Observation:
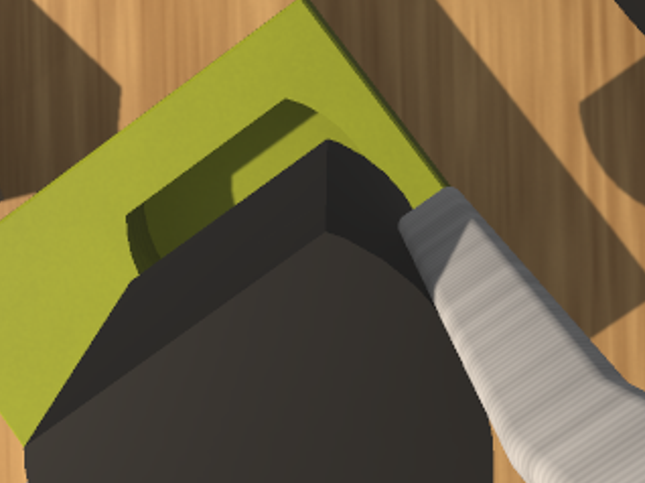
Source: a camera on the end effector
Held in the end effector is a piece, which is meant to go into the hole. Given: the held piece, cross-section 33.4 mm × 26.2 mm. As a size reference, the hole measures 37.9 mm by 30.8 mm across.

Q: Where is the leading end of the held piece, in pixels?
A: [279, 281]

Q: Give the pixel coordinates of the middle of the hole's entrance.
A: [252, 222]

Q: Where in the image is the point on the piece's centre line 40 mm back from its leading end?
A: [255, 428]

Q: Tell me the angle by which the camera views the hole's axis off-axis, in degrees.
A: 14°

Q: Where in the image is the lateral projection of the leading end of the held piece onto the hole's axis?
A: [225, 307]

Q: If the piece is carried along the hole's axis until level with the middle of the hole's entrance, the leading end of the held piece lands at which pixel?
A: [294, 202]

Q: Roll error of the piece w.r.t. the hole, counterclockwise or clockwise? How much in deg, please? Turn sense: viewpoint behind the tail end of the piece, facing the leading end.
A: 0°

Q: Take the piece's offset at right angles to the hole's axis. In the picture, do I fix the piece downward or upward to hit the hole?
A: Fix it downward in the picture.

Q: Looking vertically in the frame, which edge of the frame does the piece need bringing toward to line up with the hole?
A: The bottom edge

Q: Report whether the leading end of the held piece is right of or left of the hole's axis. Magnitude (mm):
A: right, 6 mm

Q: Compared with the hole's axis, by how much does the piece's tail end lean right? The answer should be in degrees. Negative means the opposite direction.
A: 0

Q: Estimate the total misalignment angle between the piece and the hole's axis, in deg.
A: 0°
